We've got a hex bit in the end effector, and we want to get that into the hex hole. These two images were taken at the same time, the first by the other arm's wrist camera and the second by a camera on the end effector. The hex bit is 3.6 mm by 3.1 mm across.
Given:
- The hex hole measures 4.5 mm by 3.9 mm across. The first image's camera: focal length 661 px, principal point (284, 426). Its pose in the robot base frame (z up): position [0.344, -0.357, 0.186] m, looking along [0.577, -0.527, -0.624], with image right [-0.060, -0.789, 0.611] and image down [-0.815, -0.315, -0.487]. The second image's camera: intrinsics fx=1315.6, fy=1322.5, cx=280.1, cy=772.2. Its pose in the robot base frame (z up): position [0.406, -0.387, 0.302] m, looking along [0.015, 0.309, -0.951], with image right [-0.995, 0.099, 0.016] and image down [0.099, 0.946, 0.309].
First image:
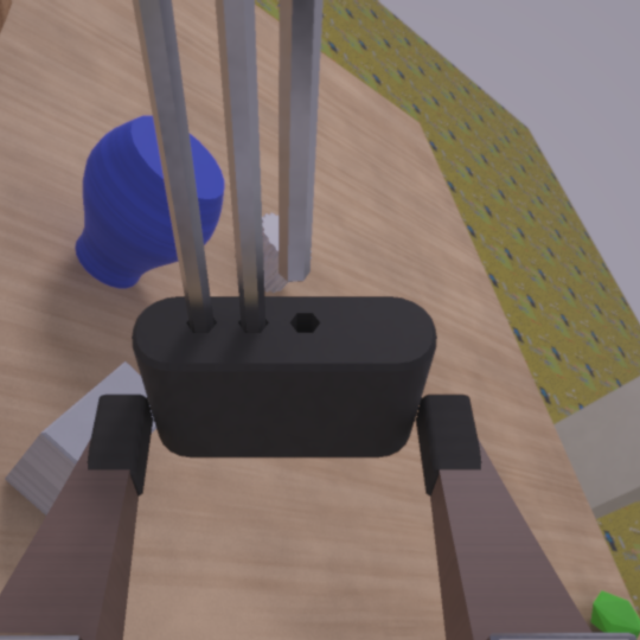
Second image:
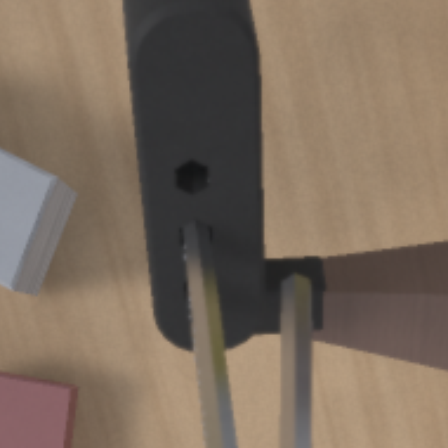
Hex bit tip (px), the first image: (294, 274)
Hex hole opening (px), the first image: (305, 322)
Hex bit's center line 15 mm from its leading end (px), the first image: (297, 146)
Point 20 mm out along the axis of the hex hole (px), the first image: (309, 209)
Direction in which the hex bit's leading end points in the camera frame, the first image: [-0.01, 0.64, 0.77]
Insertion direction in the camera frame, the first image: [0.00, 0.55, 0.84]
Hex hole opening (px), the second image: (192, 177)
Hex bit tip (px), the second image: (296, 286)
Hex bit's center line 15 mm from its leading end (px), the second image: (296, 375)
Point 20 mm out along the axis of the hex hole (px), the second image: (205, 283)
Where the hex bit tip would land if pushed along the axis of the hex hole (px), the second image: (277, 186)
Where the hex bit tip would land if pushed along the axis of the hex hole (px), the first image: (292, 377)
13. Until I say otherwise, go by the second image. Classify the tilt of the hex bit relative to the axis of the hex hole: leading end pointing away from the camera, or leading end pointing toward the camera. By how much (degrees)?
Away, 1 deg
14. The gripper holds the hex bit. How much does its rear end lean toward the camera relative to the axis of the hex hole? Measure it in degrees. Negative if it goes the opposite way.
1
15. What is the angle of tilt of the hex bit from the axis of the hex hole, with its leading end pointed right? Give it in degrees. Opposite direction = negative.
7
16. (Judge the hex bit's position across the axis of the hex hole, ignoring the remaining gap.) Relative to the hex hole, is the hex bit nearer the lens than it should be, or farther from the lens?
Farther
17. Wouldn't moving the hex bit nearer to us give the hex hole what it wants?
Yes
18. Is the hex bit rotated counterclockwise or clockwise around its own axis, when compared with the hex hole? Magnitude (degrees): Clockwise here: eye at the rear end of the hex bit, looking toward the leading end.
Counterclockwise, 5 deg
